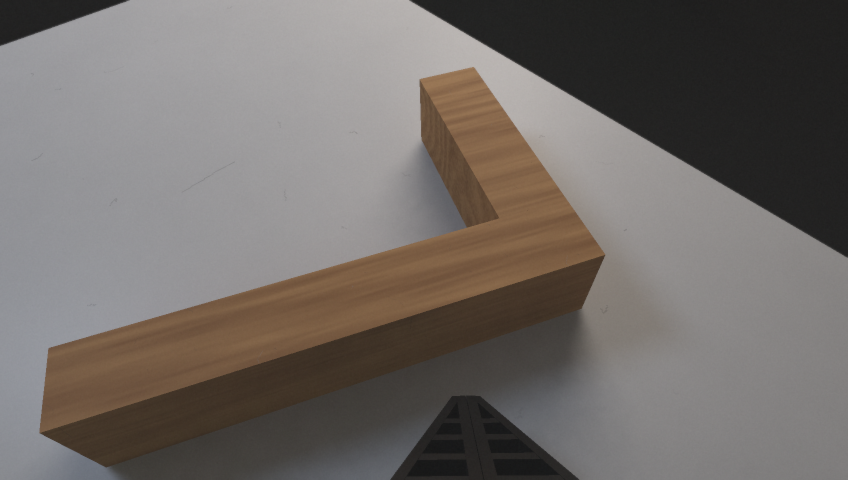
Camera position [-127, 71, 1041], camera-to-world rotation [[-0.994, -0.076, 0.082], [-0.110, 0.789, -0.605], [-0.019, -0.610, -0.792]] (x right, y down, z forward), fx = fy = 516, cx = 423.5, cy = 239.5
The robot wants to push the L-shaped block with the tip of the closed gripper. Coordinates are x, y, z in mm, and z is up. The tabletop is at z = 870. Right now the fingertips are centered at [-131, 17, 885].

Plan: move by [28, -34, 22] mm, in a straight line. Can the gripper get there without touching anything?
No.

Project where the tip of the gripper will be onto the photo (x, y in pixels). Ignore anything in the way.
[386, 273]

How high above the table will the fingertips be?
37 mm
